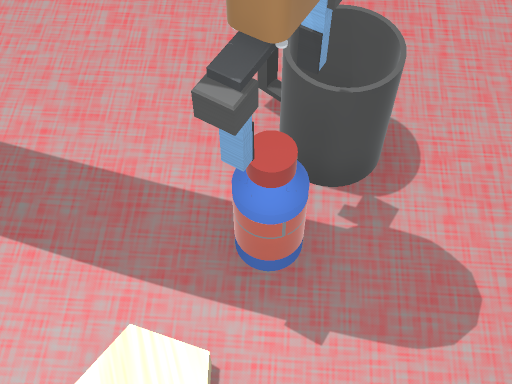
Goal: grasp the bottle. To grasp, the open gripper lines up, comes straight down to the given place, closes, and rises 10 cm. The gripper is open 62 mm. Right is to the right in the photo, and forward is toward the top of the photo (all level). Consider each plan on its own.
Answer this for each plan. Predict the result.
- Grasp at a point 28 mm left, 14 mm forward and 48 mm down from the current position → The fingers miss it, and close on air.
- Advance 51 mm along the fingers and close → It's held firmly, and lifts cleanly.
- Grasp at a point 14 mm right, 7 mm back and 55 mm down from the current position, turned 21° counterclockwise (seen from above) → It slips out of the fingers as they lift.
